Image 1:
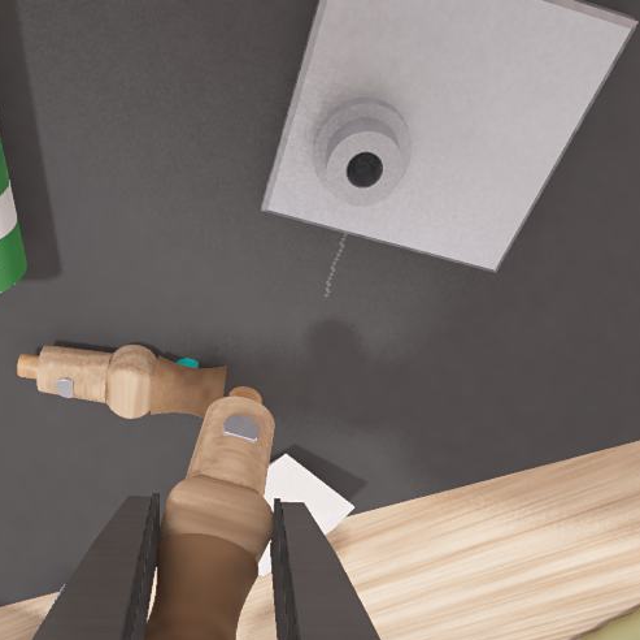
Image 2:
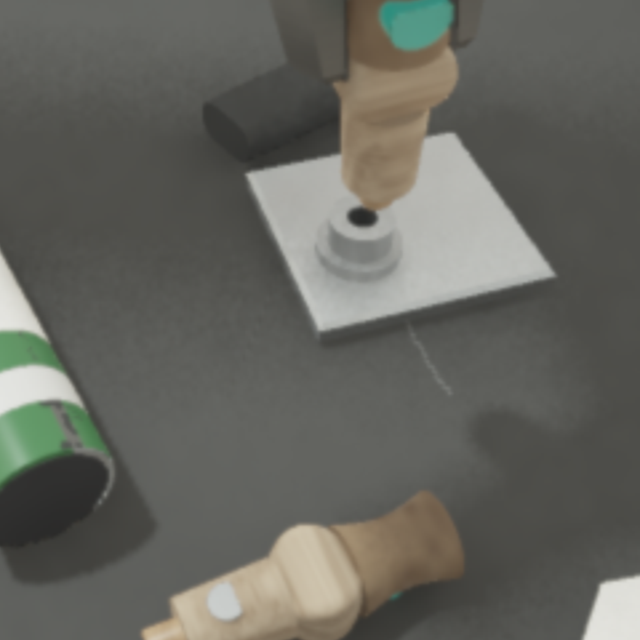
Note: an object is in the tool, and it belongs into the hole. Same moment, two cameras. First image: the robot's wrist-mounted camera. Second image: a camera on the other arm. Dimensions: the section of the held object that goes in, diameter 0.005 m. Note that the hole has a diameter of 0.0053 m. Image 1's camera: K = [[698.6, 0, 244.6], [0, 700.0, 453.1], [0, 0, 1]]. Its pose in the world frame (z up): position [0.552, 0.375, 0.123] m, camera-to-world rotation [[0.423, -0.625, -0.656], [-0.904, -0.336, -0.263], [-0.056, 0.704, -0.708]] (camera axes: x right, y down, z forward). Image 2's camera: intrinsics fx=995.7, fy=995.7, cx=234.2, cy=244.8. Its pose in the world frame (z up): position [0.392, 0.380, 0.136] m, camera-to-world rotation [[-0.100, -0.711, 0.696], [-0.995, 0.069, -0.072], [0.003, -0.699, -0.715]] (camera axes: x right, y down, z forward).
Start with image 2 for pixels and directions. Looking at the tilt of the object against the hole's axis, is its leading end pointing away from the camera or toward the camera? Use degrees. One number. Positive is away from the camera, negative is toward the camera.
7
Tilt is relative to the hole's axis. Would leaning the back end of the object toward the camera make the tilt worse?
Yes
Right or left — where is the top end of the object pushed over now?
It is pushed over to the left.
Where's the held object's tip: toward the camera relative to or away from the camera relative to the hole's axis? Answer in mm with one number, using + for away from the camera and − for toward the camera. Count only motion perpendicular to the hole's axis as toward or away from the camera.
-27
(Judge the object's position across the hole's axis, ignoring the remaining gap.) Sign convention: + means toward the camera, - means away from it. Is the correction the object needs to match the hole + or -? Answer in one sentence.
The correction is -.
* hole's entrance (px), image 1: (364, 170)
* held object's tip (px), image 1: (245, 398)
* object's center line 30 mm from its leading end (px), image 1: (205, 572)
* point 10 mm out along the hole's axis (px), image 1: (368, 199)
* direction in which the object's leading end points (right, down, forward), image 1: [0.16, -0.75, 0.64]
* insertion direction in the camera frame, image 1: [0.06, -0.70, 0.71]
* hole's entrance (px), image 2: (362, 216)
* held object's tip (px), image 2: (376, 196)
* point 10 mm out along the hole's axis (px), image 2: (368, 174)
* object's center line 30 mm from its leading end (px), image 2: (393, 24)
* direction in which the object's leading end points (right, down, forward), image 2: [0.05, 0.61, 0.79]
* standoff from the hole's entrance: 30 mm
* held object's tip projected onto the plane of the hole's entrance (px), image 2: (356, 336)
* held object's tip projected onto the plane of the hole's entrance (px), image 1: (254, 288)
